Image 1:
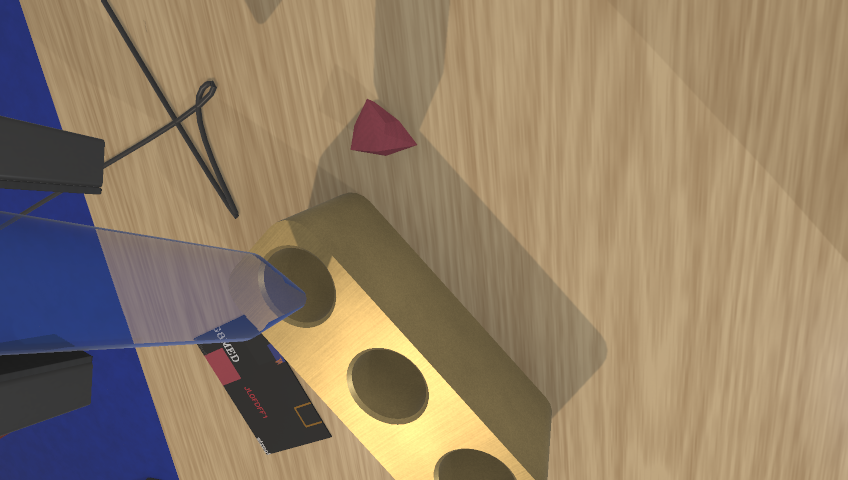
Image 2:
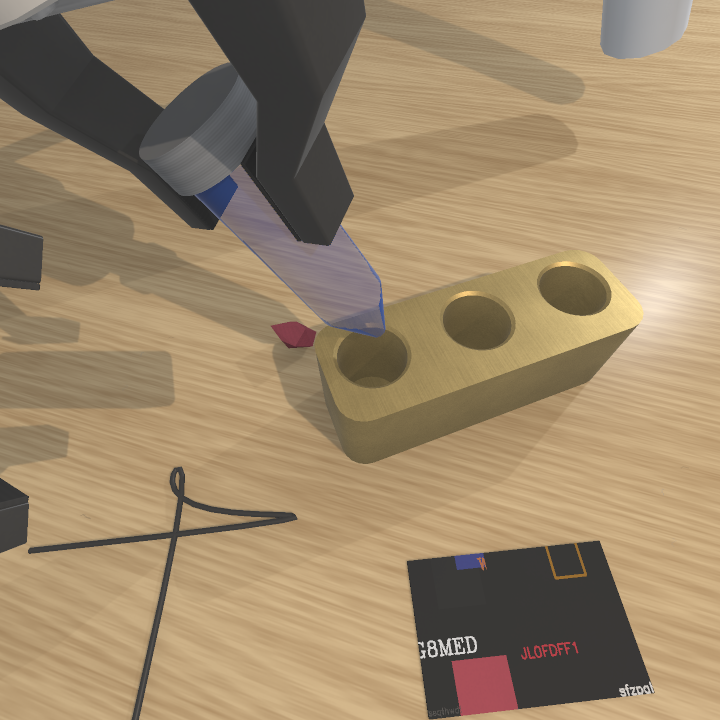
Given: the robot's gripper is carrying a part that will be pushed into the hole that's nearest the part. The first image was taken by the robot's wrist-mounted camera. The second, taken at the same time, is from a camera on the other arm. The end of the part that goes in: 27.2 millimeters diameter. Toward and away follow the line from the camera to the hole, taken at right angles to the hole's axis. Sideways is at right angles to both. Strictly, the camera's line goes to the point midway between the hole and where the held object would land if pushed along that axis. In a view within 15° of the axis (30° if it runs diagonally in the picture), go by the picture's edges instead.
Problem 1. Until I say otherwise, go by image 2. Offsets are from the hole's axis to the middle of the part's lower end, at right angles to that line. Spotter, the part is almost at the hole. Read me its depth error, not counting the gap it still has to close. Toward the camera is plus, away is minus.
-6.3 mm
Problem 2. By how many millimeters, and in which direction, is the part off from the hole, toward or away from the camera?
6.3 mm away from the camera
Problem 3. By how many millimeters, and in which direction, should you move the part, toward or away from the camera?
6.3 mm toward the camera
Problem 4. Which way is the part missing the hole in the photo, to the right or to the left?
It's missing it to the right.
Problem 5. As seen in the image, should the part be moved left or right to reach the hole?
Left
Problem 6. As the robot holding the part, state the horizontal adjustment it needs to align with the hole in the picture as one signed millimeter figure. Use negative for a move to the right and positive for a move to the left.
+2.4 mm
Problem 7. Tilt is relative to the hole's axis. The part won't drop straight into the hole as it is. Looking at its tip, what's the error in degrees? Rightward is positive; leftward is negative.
+27°
